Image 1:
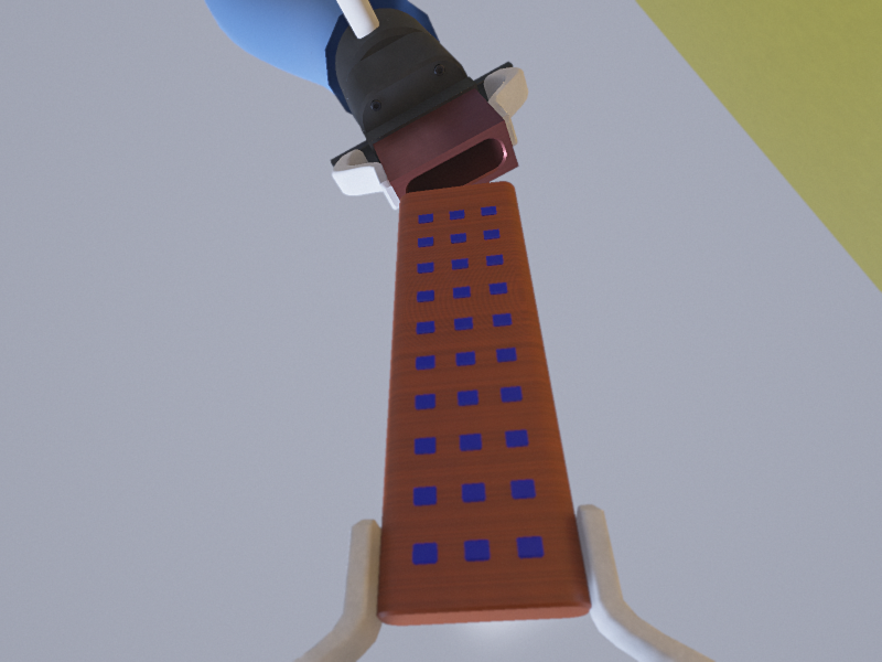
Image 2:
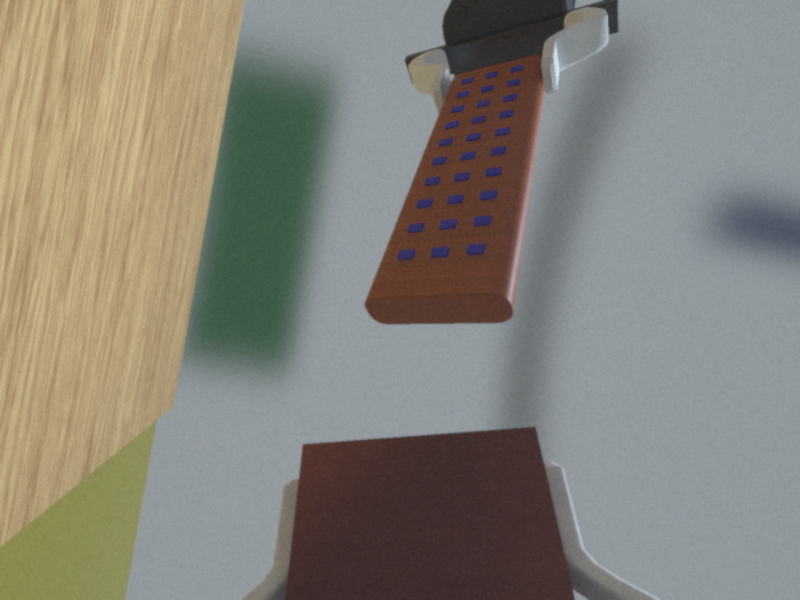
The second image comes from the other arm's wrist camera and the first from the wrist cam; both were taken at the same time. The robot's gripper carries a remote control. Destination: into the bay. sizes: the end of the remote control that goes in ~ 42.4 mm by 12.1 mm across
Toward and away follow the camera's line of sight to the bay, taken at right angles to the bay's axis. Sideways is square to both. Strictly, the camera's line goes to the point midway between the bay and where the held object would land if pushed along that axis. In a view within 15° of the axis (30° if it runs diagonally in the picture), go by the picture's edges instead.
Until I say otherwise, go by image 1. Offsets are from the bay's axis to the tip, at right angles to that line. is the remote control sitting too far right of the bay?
no
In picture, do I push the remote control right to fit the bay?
Yes
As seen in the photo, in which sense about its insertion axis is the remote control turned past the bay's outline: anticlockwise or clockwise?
clockwise
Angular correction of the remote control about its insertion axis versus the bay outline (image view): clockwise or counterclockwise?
counterclockwise
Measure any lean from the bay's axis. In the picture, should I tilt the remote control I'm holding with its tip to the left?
Yes
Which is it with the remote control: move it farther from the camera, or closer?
Move it farther from the camera, 13.0 mm.
